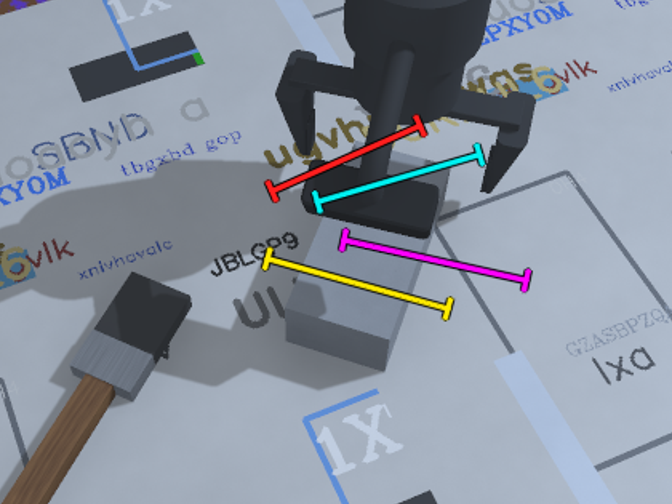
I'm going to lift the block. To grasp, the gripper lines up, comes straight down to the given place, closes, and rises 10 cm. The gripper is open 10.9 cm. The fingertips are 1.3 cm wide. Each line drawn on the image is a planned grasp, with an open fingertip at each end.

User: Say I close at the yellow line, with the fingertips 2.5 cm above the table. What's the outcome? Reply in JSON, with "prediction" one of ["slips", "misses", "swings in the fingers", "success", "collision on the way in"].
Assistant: {"prediction": "success"}
